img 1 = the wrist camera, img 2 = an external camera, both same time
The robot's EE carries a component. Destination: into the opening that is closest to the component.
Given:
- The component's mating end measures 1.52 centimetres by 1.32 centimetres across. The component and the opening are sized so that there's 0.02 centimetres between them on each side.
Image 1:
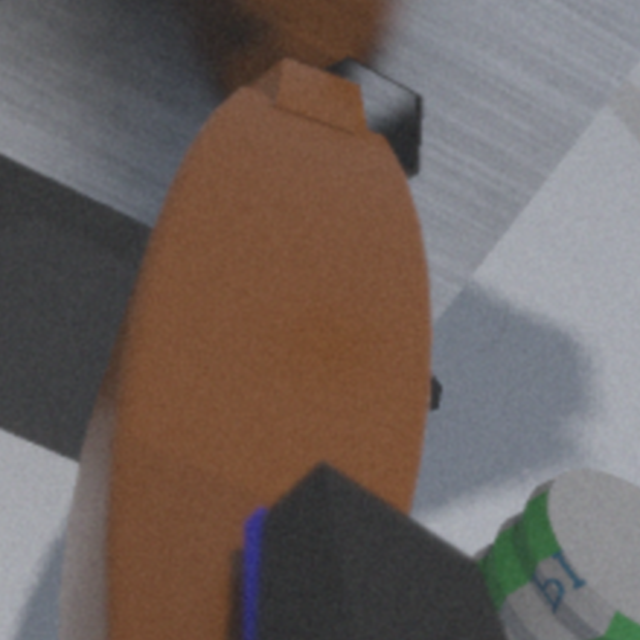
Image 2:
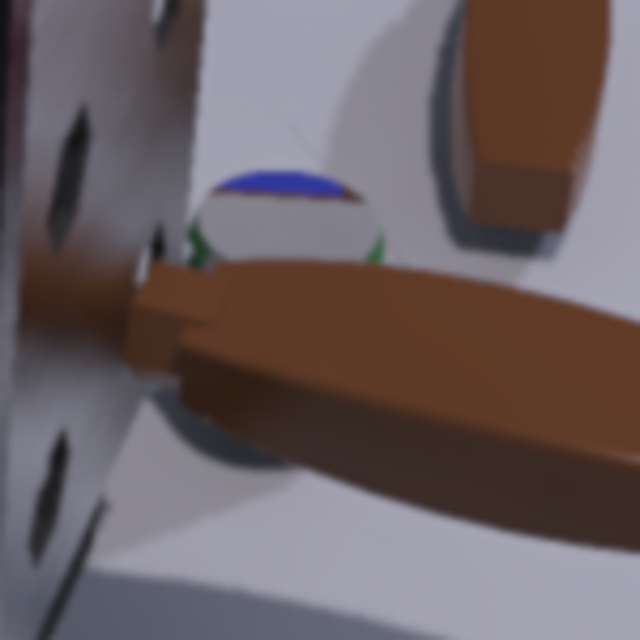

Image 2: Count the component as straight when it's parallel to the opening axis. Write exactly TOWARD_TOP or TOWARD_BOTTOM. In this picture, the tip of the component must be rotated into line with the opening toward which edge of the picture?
TOWARD_BOTTOM
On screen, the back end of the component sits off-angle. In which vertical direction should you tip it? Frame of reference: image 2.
Up
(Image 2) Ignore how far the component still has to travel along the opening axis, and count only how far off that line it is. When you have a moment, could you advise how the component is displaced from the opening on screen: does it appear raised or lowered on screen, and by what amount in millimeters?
Lowered, 3.7 mm
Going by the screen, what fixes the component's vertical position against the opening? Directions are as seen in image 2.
Bring it higher
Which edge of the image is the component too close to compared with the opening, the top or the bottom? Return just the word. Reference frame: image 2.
bottom
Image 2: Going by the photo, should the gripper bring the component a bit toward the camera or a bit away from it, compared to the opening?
A bit away from the camera, 2.8 mm.
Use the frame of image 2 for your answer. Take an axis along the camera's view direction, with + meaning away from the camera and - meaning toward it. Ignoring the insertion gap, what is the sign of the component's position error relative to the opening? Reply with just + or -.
-
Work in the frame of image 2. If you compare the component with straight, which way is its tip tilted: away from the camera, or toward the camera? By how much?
Away from the camera, 4 degrees
